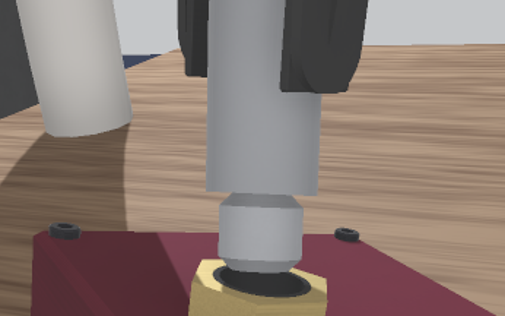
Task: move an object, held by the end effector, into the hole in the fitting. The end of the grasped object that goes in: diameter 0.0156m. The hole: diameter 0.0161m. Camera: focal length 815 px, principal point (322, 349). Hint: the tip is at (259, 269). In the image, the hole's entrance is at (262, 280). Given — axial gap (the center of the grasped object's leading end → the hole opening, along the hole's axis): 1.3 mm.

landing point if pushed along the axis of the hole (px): (258, 276)
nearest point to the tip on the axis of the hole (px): (263, 273)
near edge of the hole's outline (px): (260, 293)
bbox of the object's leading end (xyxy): [230, 266, 288, 272]
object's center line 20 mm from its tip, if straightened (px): (274, 163)
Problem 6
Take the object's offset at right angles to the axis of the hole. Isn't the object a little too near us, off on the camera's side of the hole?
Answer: No
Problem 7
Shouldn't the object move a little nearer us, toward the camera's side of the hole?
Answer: Yes
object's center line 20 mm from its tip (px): (262, 160)
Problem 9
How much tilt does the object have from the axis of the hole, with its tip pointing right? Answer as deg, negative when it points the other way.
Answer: 6
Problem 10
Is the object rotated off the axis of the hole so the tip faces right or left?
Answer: right
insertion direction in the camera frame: [-0.16, 0.91, 0.37]
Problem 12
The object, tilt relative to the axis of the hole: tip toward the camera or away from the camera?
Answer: toward
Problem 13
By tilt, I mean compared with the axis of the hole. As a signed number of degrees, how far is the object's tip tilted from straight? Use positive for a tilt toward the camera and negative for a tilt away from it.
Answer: +12°
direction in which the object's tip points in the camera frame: [-0.04, 0.98, 0.19]
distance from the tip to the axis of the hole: 2 mm
